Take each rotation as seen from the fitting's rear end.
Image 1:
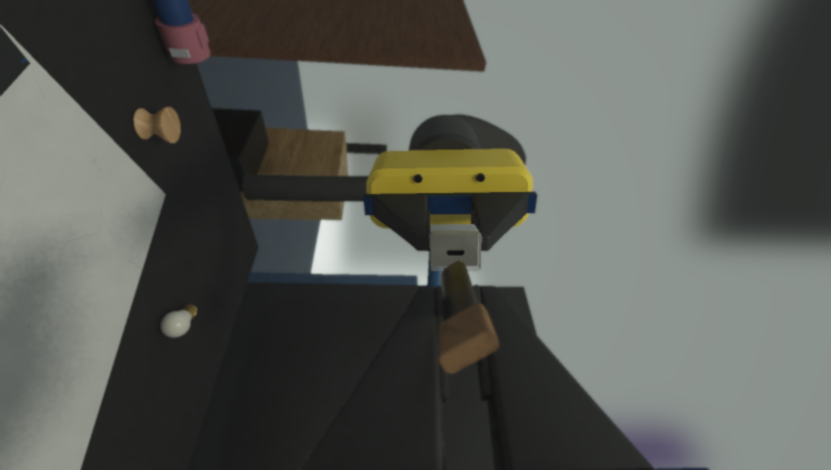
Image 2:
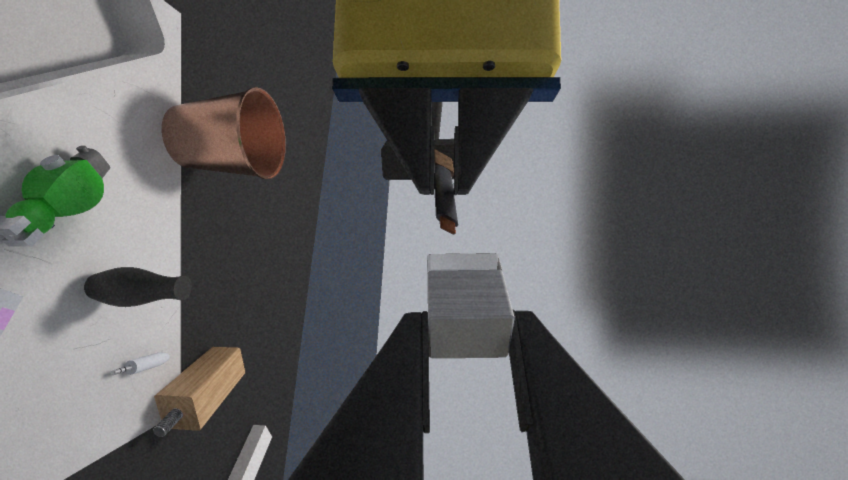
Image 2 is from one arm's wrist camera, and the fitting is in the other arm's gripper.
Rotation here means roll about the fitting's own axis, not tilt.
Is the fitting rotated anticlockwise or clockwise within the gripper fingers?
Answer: anticlockwise

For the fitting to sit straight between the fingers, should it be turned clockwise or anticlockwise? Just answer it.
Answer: clockwise
